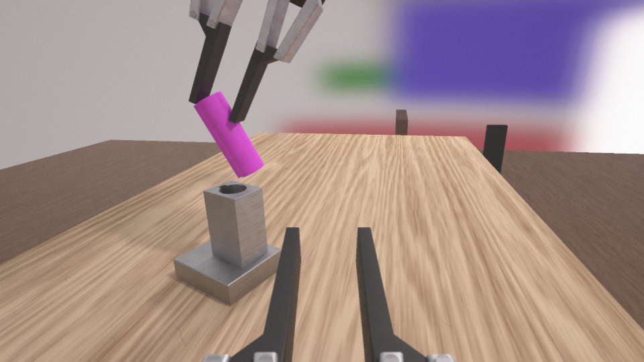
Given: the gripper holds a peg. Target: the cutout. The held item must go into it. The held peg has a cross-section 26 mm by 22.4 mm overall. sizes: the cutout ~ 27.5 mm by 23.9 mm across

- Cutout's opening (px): (232, 189)
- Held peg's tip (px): (253, 170)
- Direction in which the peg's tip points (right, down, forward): [0.46, 0.85, 0.28]
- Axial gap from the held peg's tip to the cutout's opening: 15.0 mm
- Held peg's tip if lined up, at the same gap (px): (231, 172)
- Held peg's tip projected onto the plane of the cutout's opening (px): (254, 186)
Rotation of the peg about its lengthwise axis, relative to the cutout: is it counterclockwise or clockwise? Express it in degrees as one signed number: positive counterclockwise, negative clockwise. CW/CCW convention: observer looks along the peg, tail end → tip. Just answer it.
25
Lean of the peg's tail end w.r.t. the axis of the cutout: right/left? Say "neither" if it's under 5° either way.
Left
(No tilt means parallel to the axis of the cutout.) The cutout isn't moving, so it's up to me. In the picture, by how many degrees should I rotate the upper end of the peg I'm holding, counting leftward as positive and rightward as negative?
-25°
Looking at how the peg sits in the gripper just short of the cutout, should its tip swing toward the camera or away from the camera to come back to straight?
Its tip should swing 8° away from the camera.
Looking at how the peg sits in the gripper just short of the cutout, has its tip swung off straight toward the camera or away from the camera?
Its tip has swung 8° toward the camera.
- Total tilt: 26°
